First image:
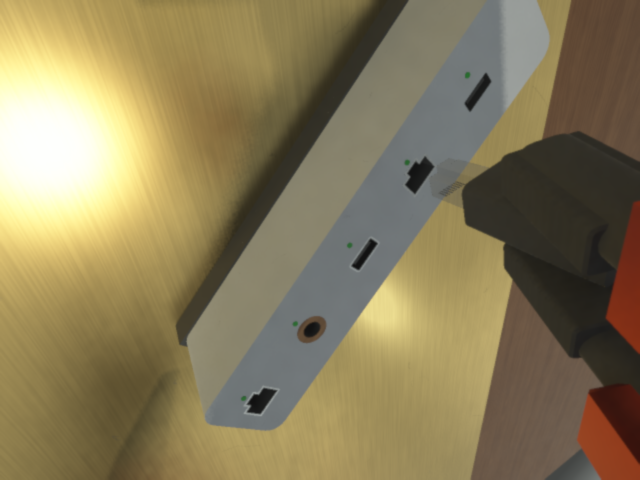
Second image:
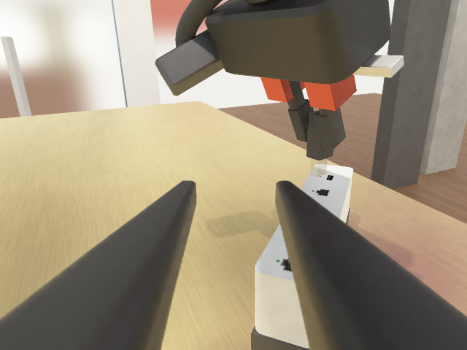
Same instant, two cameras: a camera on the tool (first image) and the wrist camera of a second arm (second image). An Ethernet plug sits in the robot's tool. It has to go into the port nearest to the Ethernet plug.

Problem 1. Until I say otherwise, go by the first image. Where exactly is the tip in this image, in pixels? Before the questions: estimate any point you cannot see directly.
(444, 177)
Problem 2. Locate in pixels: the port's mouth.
(419, 175)
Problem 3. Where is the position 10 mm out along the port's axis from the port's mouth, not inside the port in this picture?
(441, 183)
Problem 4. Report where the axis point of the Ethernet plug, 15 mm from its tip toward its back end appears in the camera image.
(486, 191)
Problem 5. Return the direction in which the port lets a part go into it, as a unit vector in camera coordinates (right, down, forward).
[-0.45, -0.39, 0.80]
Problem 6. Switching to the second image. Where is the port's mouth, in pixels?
(323, 192)
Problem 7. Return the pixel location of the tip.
(318, 174)
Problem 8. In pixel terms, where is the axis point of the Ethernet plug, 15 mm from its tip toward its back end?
(319, 156)
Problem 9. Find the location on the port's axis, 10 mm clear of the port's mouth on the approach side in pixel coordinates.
(324, 181)
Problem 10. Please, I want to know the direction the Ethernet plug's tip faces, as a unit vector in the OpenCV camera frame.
[0.02, 0.93, 0.37]
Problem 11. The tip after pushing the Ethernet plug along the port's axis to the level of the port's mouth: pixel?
(316, 191)
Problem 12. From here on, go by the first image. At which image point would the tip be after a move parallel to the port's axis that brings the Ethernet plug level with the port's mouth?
(411, 166)
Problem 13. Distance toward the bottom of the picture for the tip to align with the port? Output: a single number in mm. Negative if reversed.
1.9
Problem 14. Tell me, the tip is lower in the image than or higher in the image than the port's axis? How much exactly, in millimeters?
1.9 mm higher
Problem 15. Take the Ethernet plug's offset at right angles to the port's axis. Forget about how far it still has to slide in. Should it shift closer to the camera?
No
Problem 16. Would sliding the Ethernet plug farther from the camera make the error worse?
No
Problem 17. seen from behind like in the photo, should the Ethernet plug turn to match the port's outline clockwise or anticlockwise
anticlockwise
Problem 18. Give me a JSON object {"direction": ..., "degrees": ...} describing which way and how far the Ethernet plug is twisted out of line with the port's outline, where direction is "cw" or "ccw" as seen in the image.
{"direction": "cw", "degrees": 29}
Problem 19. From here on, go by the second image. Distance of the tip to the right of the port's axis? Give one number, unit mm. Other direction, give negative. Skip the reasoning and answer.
-5.3
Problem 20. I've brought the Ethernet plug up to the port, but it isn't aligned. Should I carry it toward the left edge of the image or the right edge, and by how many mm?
The right edge, 5.3 mm
